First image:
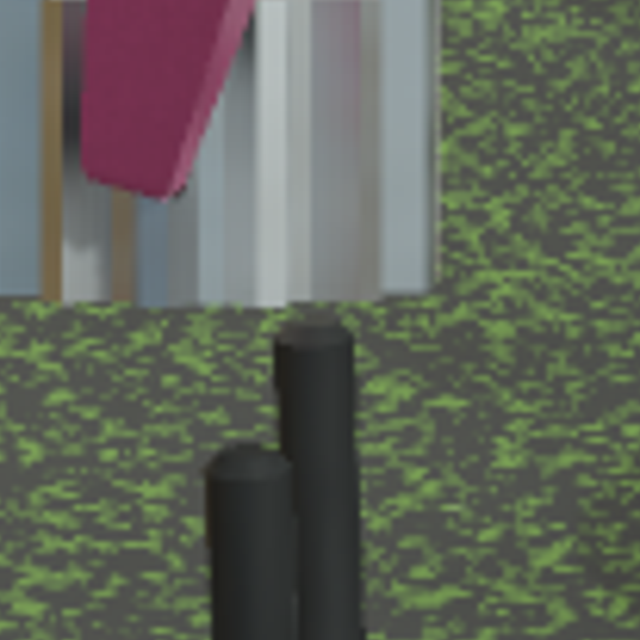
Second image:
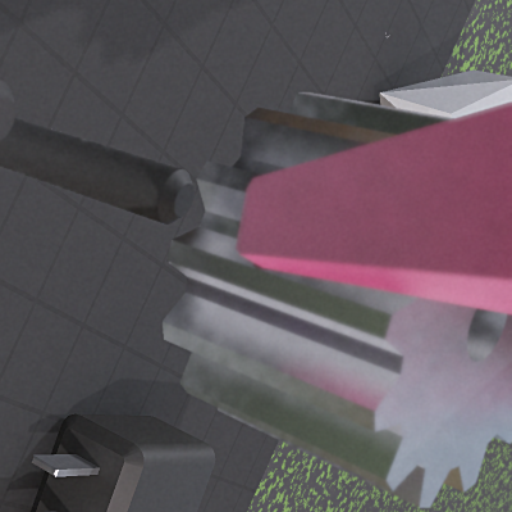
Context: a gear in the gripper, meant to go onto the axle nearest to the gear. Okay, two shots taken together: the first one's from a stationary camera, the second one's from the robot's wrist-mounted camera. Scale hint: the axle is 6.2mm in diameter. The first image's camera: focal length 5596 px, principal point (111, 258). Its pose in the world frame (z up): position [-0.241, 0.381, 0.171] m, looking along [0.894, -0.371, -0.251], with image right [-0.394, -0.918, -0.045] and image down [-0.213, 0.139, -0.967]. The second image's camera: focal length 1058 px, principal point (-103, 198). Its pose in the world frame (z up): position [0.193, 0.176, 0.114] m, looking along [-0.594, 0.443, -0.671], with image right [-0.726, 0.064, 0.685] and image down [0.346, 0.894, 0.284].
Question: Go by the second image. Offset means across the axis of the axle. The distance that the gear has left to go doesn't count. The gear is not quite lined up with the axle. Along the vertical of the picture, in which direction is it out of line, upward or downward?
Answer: Downward
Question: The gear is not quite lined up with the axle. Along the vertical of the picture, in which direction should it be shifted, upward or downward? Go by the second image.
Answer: Upward
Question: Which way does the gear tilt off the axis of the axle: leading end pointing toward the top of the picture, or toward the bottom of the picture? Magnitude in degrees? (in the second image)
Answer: 1.2 degrees down
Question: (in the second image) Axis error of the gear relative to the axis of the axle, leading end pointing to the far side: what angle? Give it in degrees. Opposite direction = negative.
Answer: 9.0
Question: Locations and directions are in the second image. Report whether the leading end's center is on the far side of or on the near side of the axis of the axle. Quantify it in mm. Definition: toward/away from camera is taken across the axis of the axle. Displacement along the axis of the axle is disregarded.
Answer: 1 mm to the near side
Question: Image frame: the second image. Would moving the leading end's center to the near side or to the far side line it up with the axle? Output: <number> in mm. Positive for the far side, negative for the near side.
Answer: 1
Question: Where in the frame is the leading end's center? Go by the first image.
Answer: (207, 283)
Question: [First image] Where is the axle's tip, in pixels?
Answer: (246, 450)
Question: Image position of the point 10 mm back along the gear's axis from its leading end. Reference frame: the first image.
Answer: (206, 142)
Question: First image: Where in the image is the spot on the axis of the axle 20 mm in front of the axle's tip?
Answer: (235, 177)
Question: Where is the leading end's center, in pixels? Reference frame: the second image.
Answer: (273, 255)
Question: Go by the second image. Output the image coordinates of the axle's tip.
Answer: (184, 200)
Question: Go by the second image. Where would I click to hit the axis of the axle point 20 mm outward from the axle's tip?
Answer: (367, 260)
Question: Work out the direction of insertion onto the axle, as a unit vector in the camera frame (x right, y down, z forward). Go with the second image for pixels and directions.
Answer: [-0.69, -0.28, 0.67]
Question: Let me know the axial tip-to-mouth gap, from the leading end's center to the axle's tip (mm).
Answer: 12
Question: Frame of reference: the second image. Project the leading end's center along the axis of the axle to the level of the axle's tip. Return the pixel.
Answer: (170, 220)
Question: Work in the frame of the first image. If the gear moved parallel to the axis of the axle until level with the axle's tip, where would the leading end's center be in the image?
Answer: (213, 445)
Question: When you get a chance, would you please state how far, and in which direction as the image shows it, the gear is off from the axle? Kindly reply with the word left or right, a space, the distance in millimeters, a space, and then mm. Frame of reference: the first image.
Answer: left 2 mm
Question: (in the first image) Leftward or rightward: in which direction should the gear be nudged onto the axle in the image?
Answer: Rightward
